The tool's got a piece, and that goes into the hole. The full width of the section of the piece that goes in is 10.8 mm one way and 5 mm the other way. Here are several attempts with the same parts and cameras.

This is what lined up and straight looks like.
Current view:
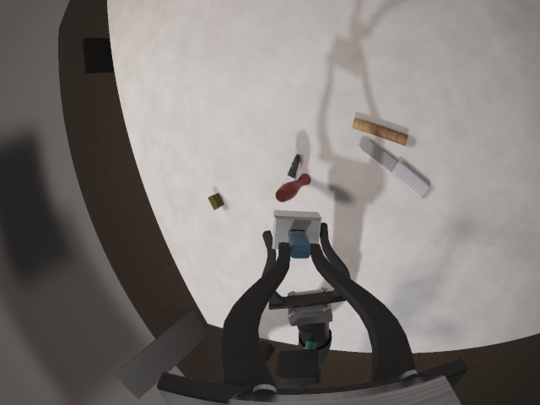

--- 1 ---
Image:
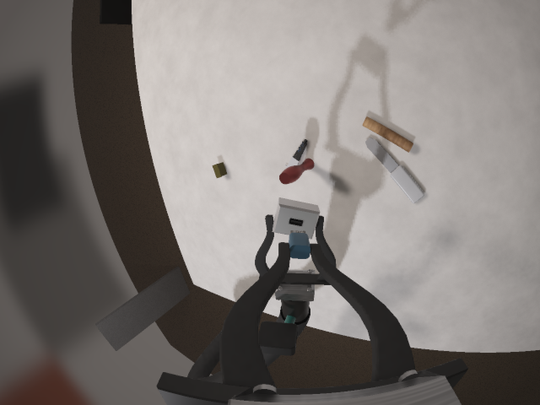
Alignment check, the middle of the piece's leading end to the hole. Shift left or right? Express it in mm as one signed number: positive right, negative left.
0

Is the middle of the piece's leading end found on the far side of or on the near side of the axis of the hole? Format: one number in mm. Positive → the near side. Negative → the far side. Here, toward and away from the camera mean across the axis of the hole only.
+3

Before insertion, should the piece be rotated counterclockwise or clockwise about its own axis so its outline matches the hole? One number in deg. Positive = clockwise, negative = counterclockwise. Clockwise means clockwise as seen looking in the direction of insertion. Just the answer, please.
+8.8
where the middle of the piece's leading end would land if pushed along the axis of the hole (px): [296, 219]
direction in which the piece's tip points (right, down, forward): [0.06, -0.27, 0.96]
